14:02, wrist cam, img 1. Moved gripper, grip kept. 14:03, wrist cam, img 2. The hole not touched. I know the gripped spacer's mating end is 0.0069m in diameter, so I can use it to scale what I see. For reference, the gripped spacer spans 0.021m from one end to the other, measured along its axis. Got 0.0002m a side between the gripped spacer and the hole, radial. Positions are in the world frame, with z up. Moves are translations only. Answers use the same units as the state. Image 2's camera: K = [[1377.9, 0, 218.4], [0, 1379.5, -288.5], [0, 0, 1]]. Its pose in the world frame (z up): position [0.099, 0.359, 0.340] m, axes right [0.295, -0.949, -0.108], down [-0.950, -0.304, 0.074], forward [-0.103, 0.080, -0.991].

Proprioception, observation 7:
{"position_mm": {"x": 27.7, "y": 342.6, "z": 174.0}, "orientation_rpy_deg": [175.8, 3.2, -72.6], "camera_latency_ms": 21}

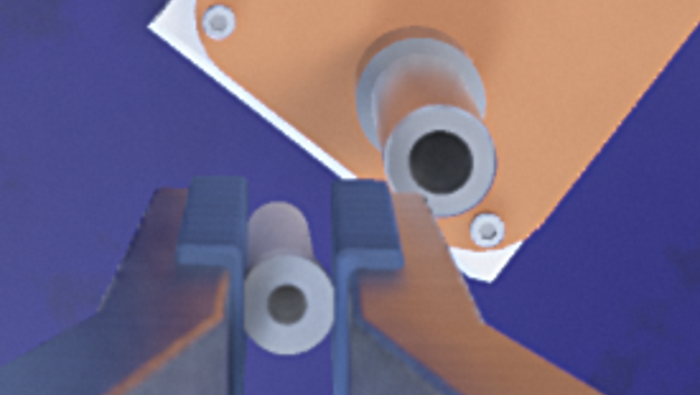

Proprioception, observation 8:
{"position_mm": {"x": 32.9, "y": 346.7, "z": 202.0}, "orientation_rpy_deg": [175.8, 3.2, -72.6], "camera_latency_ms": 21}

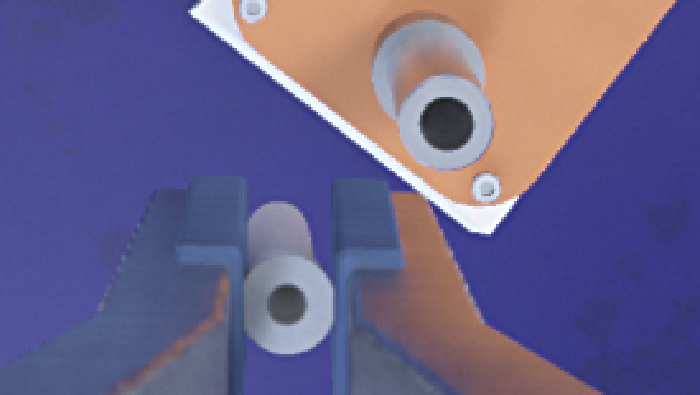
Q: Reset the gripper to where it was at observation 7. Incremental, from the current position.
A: {"x": -5.2, "y": -4.1, "z": -28.0}
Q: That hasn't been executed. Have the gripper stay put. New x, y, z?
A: {"x": 32.9, "y": 346.7, "z": 202.0}
